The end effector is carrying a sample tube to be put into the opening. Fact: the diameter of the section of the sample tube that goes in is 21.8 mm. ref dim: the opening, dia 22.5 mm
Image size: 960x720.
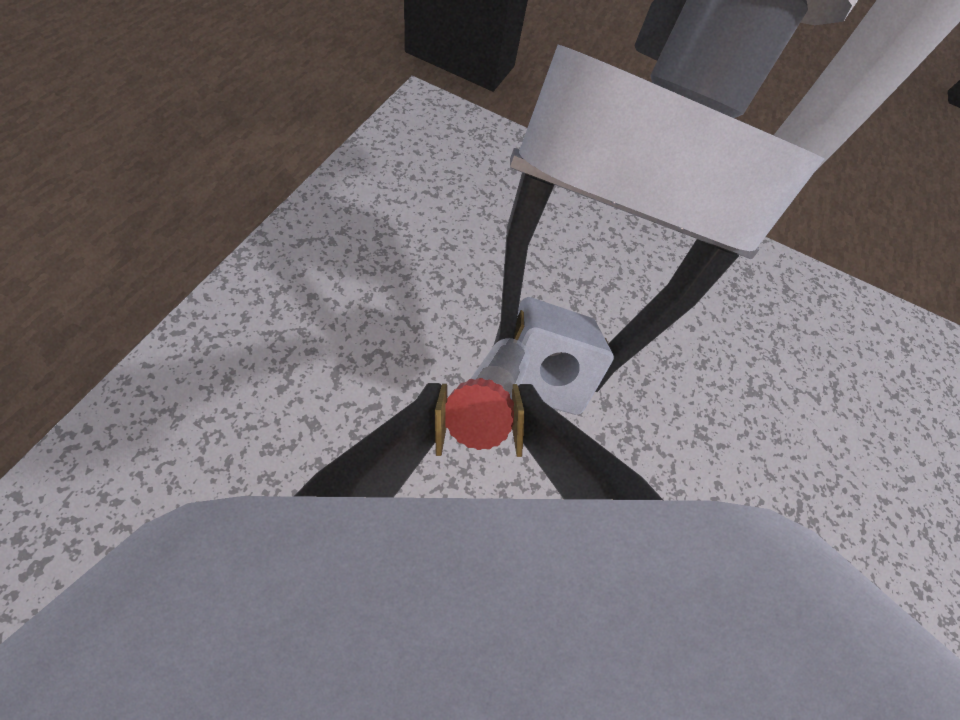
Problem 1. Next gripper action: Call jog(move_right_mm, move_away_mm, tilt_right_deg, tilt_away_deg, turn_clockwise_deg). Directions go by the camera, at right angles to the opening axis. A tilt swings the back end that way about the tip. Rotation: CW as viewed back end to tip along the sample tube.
jog(25.7, 15.7, 9, 14, 0)

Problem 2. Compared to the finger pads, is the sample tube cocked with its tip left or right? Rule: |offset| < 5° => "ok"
Right
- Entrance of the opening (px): [559, 369]
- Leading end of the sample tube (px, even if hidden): [510, 357]
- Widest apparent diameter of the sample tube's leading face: 36 px
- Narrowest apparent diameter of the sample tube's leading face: 33 px
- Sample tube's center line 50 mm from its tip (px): [492, 389]
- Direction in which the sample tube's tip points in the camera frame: [0.22, -0.30, 0.93]
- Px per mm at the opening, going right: 1.8
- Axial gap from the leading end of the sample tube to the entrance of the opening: 2.9 mm
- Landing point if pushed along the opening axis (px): [509, 354]
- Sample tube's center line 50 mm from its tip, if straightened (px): [515, 411]
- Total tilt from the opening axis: 17°
